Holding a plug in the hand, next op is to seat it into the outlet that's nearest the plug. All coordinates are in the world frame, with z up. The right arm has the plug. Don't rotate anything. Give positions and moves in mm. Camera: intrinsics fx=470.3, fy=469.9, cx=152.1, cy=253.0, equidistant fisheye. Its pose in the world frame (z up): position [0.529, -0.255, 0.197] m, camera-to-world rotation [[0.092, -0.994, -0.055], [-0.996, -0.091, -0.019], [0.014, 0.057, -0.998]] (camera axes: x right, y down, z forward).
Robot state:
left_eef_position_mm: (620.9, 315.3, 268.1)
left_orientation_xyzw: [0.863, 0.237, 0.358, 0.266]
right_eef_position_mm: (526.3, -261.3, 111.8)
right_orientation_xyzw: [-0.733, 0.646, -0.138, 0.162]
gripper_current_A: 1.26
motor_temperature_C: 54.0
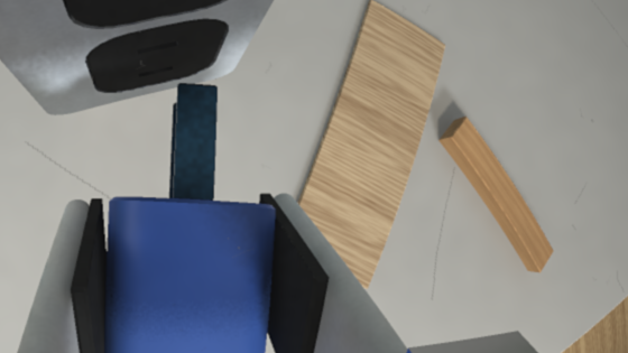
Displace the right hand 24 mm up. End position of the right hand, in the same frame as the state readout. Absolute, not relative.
(526.3, -261.3, 135.8)

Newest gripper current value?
1.26 A

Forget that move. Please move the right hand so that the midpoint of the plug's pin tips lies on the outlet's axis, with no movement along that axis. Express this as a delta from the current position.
(-1.4, 4.0, -2.7)
